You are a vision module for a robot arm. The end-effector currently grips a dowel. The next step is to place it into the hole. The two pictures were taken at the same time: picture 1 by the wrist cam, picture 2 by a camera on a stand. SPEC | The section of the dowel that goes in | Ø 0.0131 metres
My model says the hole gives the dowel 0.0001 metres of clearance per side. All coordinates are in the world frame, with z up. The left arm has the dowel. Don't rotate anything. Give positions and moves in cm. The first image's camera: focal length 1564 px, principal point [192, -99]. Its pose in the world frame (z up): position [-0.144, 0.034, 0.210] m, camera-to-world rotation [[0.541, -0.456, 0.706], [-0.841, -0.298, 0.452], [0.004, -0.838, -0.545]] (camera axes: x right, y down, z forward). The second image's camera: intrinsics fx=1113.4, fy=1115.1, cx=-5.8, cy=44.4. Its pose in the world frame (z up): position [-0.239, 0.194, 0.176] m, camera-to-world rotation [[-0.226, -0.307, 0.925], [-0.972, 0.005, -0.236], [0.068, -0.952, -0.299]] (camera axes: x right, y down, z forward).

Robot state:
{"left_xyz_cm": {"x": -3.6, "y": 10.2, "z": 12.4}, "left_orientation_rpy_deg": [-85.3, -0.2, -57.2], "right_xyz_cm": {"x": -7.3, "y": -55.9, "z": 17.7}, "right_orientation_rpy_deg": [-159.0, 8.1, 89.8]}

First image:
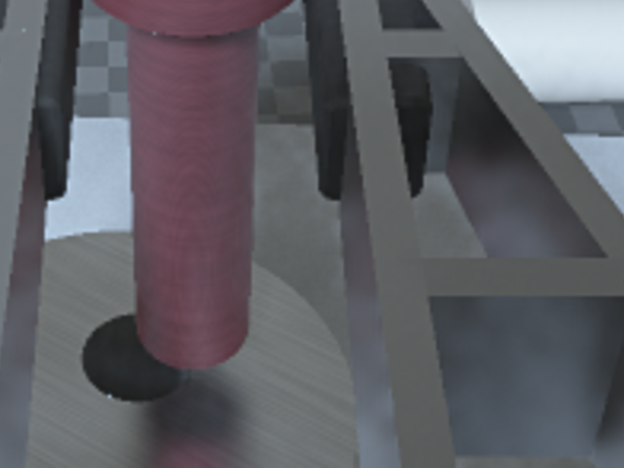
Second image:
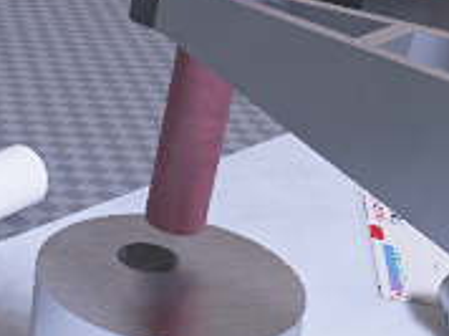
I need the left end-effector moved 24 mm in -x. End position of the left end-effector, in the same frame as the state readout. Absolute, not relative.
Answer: {"x": -6.0, "y": 10.2, "z": 12.4}

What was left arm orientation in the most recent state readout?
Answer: [-85.3, -0.2, -57.2]
